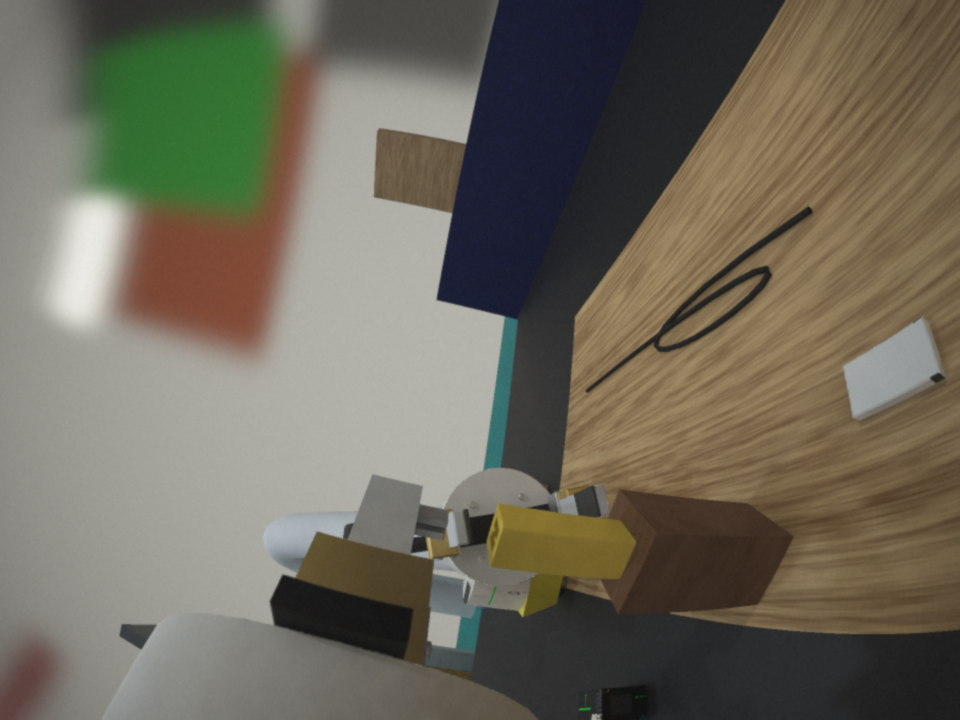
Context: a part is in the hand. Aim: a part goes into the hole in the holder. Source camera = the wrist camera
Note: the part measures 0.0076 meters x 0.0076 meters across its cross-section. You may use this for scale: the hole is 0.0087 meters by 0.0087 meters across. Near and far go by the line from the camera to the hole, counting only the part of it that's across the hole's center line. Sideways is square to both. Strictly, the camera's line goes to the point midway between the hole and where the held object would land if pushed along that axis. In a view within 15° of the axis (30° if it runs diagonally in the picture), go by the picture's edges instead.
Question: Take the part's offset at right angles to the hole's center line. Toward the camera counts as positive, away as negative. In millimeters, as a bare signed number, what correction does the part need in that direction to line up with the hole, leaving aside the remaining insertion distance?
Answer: 6
